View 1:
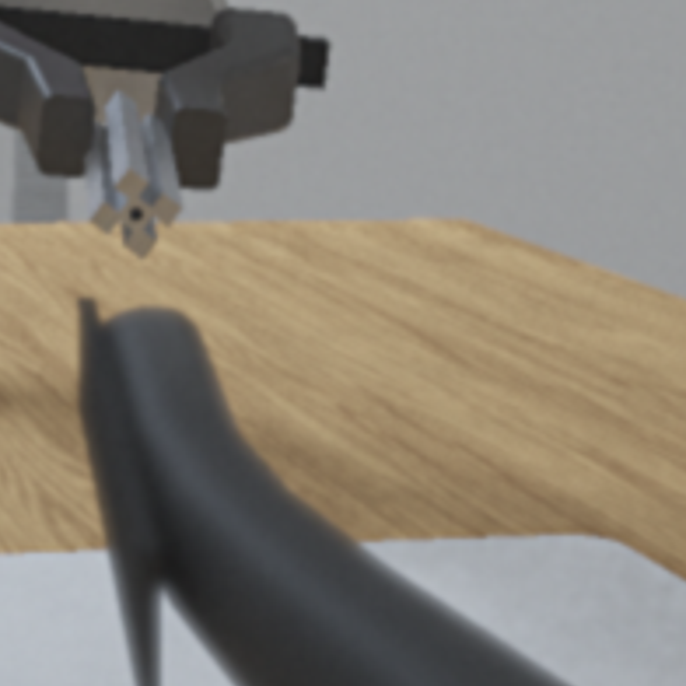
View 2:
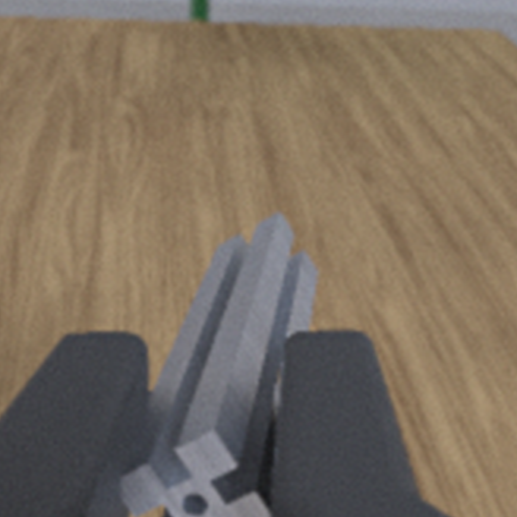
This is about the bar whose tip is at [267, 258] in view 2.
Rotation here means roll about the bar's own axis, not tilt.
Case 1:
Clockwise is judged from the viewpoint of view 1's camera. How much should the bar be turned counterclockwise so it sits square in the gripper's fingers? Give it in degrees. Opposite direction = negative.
31

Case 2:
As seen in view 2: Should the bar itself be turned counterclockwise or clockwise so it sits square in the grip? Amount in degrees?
clockwise, 31°

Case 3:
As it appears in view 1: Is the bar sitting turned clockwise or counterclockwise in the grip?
clockwise
